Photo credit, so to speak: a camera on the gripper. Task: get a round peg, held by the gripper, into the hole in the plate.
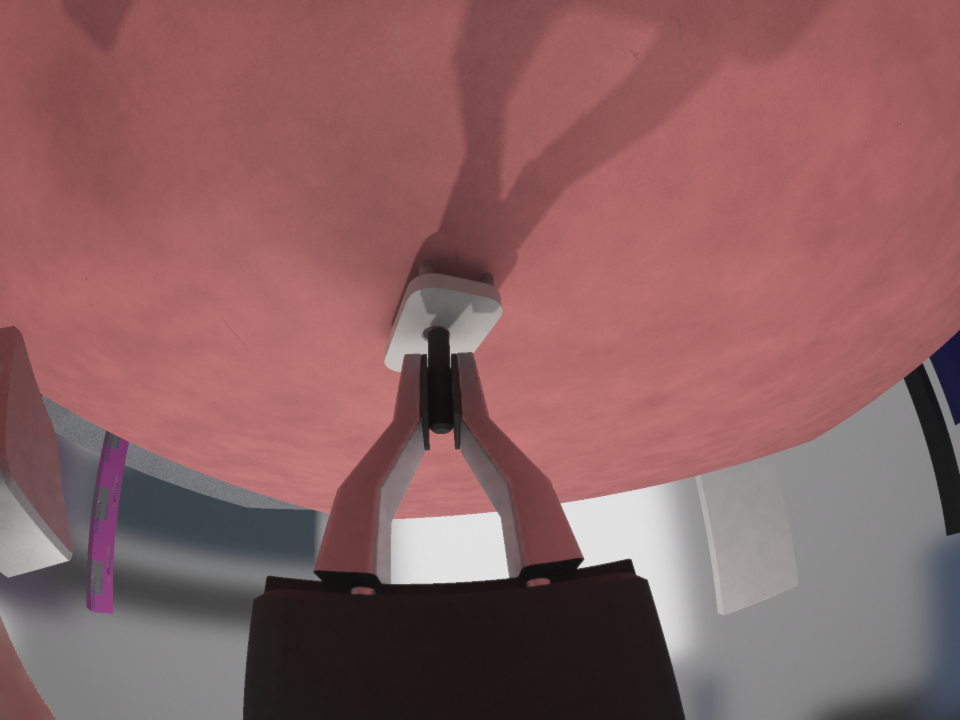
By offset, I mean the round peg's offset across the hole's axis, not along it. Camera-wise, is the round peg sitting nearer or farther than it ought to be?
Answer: nearer
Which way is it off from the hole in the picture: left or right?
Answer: Right
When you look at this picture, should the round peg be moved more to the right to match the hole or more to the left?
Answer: left
